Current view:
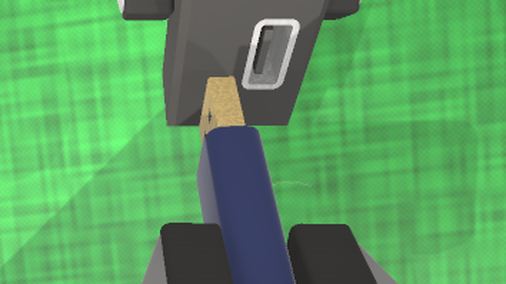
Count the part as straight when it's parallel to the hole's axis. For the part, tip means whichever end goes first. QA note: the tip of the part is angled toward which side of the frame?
Left
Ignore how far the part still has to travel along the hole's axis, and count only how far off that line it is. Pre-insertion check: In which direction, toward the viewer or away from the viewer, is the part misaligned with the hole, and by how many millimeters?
Away from the viewer, 1.5 mm
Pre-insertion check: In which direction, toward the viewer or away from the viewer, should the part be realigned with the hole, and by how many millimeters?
Toward the viewer, 1.5 mm
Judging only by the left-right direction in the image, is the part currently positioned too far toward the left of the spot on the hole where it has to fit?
Yes
